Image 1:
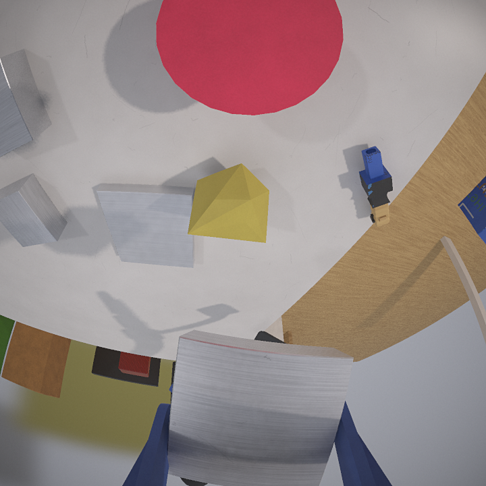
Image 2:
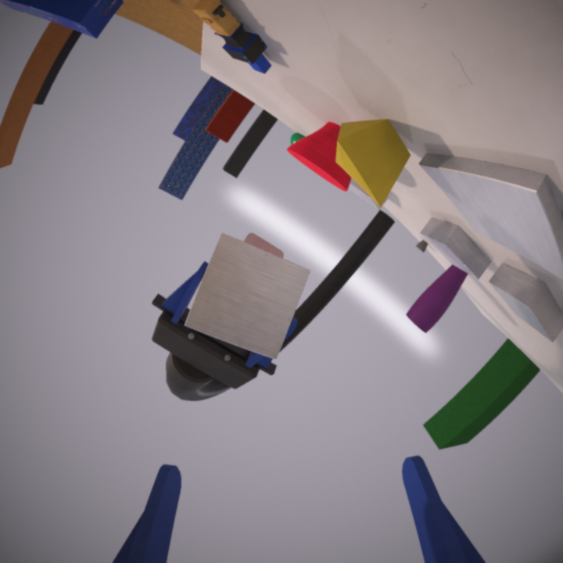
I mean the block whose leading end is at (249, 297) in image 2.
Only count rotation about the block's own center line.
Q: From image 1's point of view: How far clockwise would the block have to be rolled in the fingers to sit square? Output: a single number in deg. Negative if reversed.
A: -10
